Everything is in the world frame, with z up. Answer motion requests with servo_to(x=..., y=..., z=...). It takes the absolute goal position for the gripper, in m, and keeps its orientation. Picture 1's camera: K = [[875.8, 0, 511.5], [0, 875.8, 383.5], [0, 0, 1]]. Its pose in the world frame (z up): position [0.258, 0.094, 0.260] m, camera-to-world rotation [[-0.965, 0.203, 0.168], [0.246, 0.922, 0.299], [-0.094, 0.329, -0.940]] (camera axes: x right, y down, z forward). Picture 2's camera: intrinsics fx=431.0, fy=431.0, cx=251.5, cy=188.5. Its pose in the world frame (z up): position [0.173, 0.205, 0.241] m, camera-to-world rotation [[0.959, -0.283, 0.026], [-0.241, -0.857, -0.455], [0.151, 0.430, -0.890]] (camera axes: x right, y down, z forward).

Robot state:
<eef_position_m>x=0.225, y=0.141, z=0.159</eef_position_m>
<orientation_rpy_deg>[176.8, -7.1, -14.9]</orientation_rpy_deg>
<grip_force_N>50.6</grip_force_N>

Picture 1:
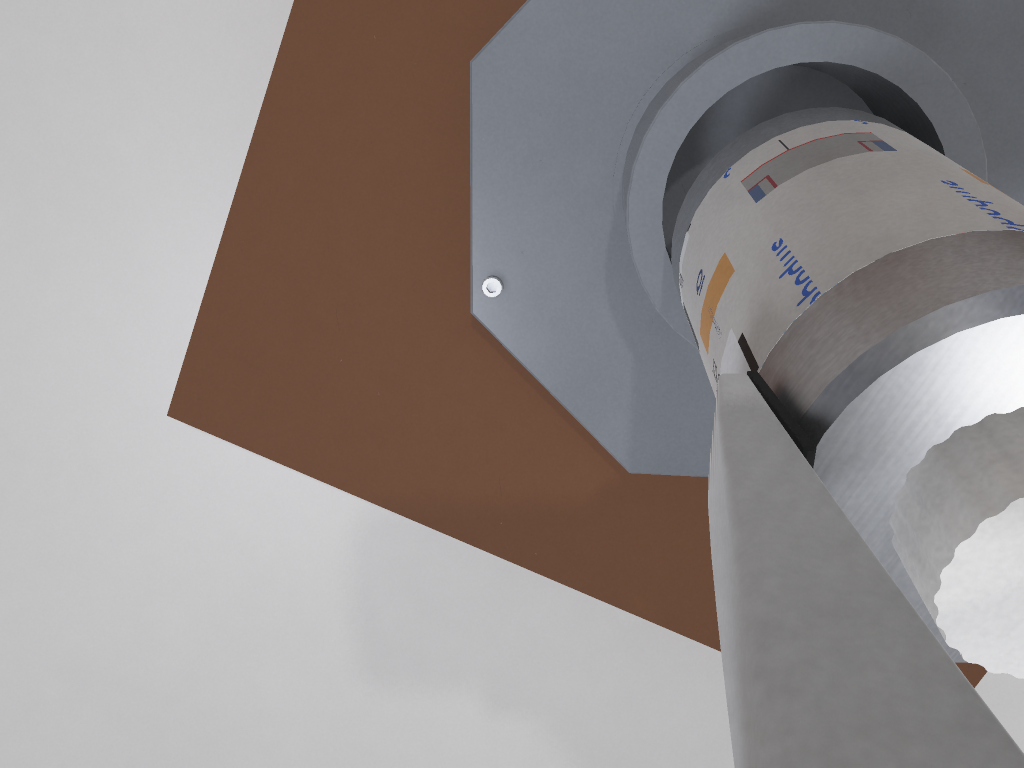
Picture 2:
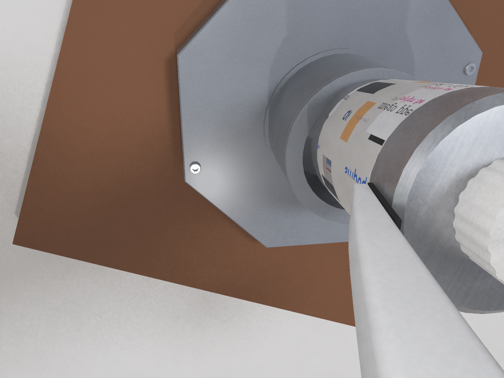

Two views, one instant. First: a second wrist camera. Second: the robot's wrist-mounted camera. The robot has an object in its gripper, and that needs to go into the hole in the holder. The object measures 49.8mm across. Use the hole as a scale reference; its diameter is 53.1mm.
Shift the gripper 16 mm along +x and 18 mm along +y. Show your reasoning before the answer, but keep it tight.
Now at x=0.225, y=0.141, z=0.159
Move by x=0.016, y=0.018, z=0.000
x: 0.225 + 0.016 = 0.241
y: 0.141 + 0.018 = 0.159
z: 0.159 + 0.000 = 0.159
So: servo_to(x=0.241, y=0.159, z=0.159)
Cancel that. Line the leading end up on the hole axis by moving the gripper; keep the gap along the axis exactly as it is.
servo_to(x=0.223, y=0.136, z=0.159)
